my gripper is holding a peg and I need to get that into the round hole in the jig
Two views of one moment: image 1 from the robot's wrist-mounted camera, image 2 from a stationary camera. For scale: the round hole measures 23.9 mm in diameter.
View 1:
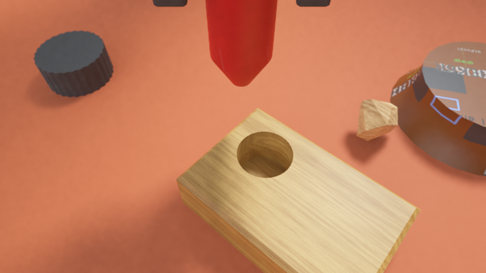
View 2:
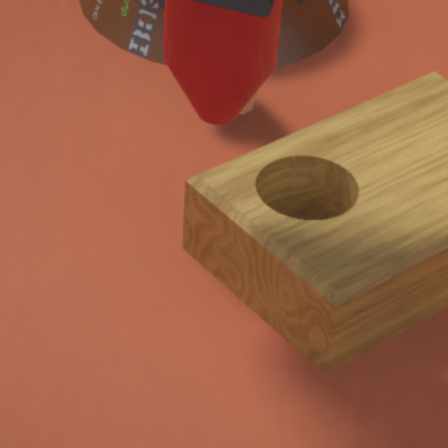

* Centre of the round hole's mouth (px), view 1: x=264, y=153
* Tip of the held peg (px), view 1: x=241, y=79
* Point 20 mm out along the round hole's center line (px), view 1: x=267, y=123
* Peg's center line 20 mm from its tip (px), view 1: x=241, y=38
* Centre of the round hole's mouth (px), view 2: x=307, y=187
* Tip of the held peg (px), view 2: x=216, y=113
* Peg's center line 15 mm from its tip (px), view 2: x=220, y=52
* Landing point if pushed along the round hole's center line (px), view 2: x=211, y=199
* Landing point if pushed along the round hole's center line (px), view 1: x=241, y=117
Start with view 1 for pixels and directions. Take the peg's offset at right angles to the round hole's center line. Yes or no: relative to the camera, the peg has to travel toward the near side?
Yes
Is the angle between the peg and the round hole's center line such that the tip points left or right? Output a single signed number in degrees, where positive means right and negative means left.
-0.4
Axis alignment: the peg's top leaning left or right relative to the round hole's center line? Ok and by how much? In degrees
0.4° right
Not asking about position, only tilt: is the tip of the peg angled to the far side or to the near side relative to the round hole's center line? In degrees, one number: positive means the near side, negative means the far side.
0.1
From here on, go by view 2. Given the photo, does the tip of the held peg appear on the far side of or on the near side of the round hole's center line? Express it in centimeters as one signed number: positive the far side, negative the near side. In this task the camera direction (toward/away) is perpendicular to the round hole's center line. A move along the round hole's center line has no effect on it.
-0.76
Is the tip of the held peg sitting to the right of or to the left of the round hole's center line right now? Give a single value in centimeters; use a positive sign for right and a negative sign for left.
-2.13
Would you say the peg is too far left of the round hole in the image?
Yes
